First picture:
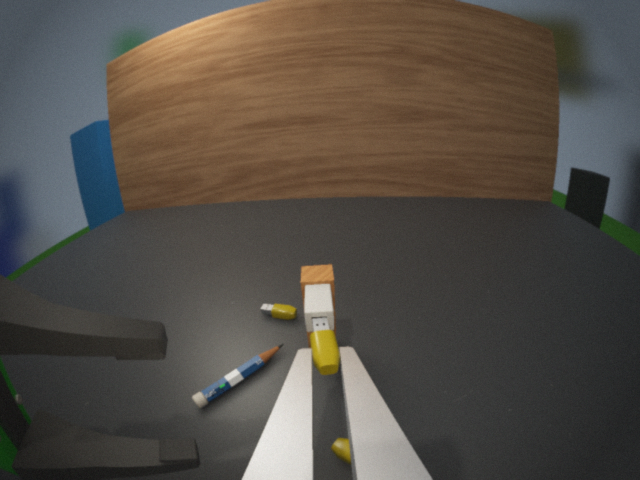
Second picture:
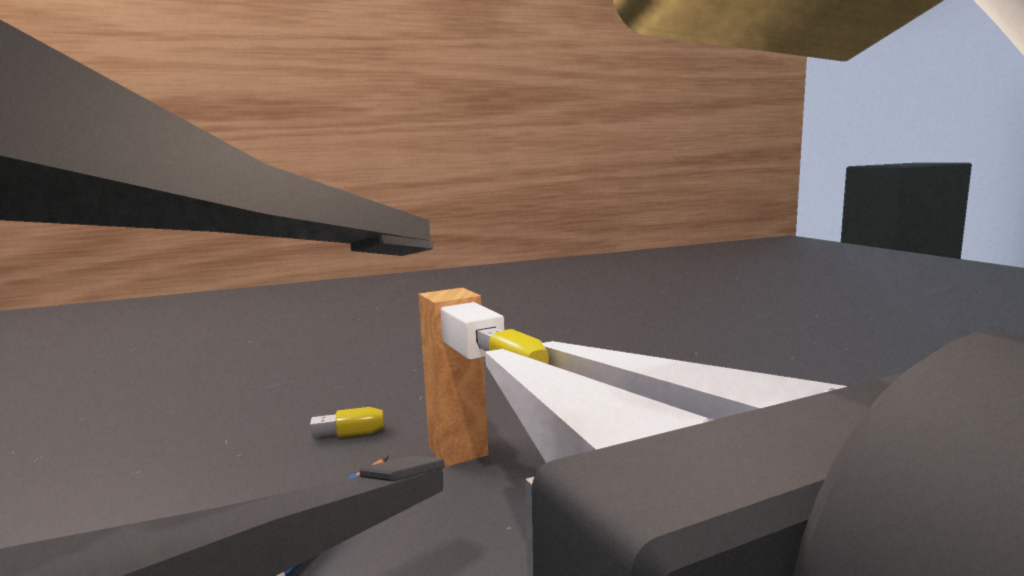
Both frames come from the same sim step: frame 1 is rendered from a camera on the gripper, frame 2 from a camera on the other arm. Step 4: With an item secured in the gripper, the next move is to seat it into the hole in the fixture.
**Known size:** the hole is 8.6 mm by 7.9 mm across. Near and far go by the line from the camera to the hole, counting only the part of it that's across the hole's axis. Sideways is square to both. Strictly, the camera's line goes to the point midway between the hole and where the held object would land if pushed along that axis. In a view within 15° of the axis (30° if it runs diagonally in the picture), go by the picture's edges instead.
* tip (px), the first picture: [319, 322]
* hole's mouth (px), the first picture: [319, 321]
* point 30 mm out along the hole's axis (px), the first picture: [321, 363]
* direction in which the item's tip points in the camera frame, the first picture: [-0.13, -0.38, 0.91]
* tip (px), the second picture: [486, 338]
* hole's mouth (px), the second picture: [486, 337]
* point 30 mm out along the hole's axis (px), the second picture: [523, 359]
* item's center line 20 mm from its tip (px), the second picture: [515, 350]
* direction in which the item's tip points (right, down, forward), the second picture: [-0.53, -0.15, 0.83]
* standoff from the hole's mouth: 1 mm
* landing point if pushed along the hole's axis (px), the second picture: [485, 338]
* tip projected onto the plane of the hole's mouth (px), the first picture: [319, 322]

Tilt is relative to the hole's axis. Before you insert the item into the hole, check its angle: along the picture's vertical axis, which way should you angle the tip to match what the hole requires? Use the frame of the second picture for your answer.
Up

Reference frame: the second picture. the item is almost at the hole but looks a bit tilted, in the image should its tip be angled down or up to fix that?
its tip should be angled up.

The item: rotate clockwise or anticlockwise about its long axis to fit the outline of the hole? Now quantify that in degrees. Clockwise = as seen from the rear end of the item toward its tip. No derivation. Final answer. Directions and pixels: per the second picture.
2 degrees anticlockwise

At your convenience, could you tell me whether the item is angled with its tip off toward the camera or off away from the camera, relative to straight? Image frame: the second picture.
Toward

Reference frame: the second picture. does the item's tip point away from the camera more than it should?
no

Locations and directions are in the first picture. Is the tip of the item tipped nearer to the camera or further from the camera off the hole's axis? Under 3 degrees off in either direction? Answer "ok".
ok
